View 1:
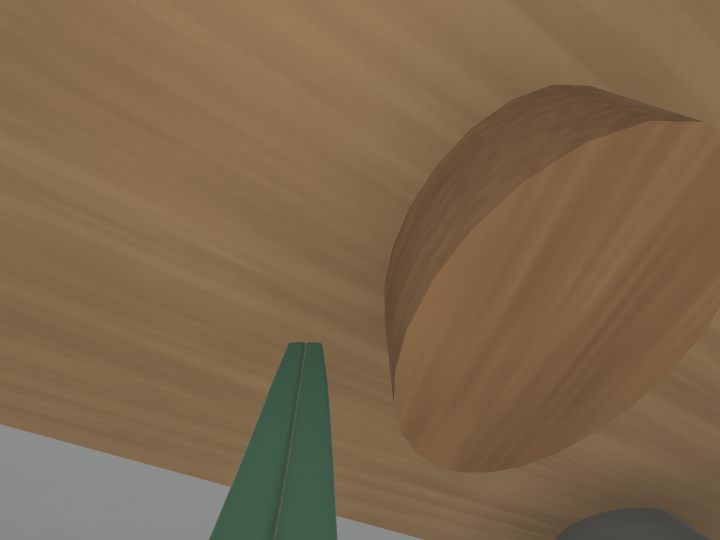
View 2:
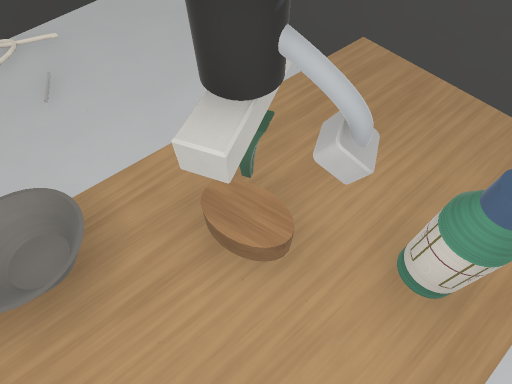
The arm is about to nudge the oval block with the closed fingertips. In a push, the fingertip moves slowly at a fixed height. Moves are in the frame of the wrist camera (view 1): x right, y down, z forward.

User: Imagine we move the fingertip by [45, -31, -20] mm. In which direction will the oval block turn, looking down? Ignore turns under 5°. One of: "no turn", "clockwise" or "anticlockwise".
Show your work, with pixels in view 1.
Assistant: The push goes from [306, 353] to [529, 209].
In view 1, it goes mostly right.
The center of mass is at [517, 303]. Projected to the push's height, it's at [514, 298].
The push's line passes above the center of mass.
Pushing right, above the center of mass, turns it clockwise.
Answer: clockwise
